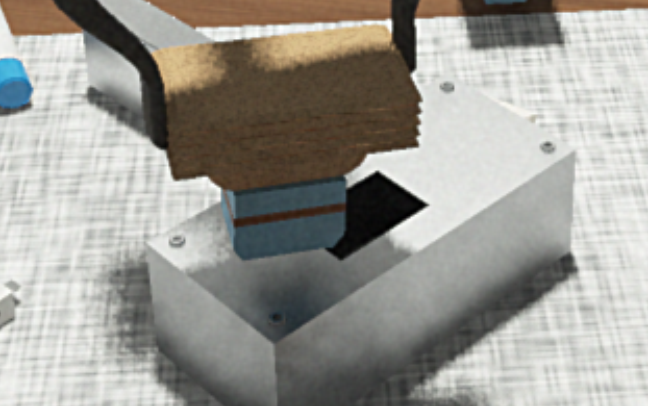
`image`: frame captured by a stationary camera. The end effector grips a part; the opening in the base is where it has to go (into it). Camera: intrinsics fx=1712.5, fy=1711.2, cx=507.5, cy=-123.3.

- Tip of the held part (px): x=281, y=236
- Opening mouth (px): x=360, y=213
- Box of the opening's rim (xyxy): [288, 169, 430, 261]
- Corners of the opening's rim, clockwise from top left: x=288, y=222, x=377, y=169, x=430, y=205, x=341, y=261
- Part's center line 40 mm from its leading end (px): x=285, y=104
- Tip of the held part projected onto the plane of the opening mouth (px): x=283, y=259
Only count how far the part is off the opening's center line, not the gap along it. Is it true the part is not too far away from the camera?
Yes
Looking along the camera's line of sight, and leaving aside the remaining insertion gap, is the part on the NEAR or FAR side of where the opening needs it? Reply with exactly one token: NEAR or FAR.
NEAR
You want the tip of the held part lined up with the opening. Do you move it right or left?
Right
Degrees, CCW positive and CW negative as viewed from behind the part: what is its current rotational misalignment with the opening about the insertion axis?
-27°
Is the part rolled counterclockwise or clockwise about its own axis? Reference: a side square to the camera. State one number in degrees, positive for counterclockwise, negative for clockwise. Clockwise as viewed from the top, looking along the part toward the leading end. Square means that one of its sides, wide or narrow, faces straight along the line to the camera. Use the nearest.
13
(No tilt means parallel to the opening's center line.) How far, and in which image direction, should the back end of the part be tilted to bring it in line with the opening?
3° to the left
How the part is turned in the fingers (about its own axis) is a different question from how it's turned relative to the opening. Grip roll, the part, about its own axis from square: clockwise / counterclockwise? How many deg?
Clockwise, 11°
